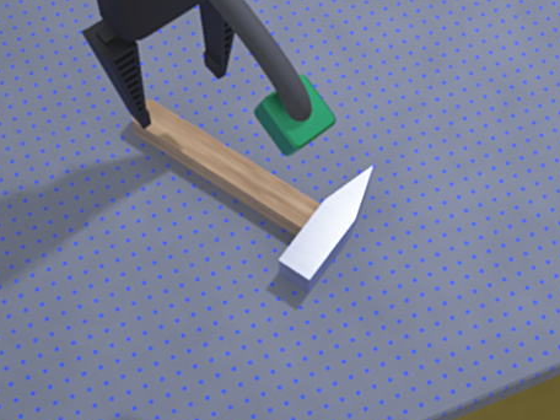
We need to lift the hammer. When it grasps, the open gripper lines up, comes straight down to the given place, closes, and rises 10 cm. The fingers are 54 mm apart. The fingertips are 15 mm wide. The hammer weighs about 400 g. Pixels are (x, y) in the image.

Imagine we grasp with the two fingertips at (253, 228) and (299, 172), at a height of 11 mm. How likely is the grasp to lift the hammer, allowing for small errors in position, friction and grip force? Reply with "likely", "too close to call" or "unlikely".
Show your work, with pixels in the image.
Way in: clear.
The fingers overlap it by 7 mm from their tips.
Width at the pads: 21 mm
Once gripped, the pads press on it head-on.
Weight: about 400 g
Center of mass: (315, 228), 35 mm horizontally from the middle of where it's gripped
The pads can hold that.
Answer: likely
